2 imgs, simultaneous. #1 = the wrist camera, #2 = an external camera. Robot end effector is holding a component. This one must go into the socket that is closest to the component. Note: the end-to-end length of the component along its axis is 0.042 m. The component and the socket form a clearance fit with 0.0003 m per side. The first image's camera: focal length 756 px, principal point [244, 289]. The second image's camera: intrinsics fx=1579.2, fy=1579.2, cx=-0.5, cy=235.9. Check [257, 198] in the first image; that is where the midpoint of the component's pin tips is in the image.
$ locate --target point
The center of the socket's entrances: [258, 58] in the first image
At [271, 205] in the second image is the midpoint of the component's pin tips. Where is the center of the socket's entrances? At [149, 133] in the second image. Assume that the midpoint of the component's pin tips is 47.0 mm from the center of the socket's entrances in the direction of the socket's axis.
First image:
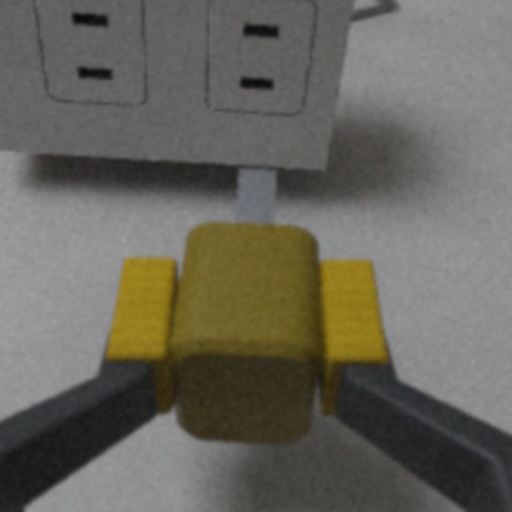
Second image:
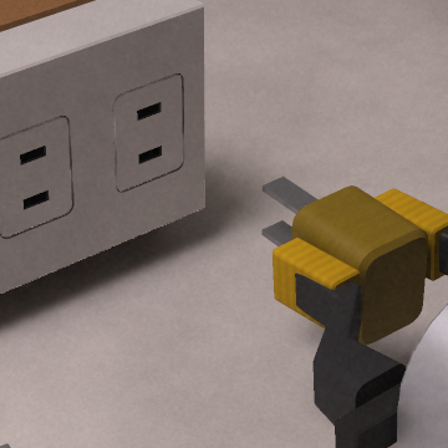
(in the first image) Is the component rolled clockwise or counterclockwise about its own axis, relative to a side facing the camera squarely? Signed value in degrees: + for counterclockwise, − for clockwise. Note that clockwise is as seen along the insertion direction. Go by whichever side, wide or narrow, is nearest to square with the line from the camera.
2
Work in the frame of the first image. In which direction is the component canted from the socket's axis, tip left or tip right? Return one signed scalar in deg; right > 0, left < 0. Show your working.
Tip at [257, 198]
30 mm back along its center line: [247, 334]
If it were straight, that would be at [257, 327]
The difference has a component of 10.0 px left
At about 6.62 px/mm, that's 10.0 / 6.62 = 1.5 mm
Its tail end leans asin(1.5 / 30) = 3° that way, so its tip points right
Final answer: 3
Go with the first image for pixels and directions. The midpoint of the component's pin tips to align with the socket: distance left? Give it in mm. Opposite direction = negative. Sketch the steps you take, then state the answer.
Tip at [257, 198], socket at [258, 58]
Gap along the axis ≈ 47.0 mm
Pushed straight in, it lands at [257, 61]
Its miss has a component of 1.5 px left
Scale that way ≈ 4.55 px/mm
Offset = 1.5 / 4.55 = 0.3 mm
Final answer: -0.3
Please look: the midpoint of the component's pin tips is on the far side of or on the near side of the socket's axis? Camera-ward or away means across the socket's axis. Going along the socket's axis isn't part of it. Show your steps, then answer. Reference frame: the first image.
The first image: tip at [257, 198], socket at [258, 58]
The second image: tip at [271, 205], socket at [149, 133]
Let g be the gap along the axis, d the offset away from the first image's camera, and s the offset to the right in the first image
s ≈ -0.3 mm
In the first image it looks 23.8 mm out along the axis: 0.49 g + 0.87 d = 23.8
In the second image it looks 33.5 mm out along the axis: 0.71 g + 0.5 d + 0.5 s = 33.5
Solving: g = 46.6 mm, d = 1.1 mm
Final answer: far side
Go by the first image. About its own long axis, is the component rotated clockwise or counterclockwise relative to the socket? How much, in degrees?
3 deg counterclockwise
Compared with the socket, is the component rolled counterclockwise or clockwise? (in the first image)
counterclockwise
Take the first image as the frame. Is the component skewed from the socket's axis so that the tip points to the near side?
yes
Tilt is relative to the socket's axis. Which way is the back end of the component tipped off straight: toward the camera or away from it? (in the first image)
The back end is tipped away from the camera.
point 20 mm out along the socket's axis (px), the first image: [259, 109]
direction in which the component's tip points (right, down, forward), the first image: [0.06, -0.76, 0.64]
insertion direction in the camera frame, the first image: [0.01, -0.73, 0.69]
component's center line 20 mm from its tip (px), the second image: [327, 244]
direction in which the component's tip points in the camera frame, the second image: [-0.52, -0.46, 0.72]
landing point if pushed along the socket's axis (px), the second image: [148, 136]
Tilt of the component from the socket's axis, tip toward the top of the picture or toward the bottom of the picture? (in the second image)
up
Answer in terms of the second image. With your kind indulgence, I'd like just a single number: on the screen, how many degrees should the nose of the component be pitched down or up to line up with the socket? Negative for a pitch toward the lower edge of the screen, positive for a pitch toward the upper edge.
-4°
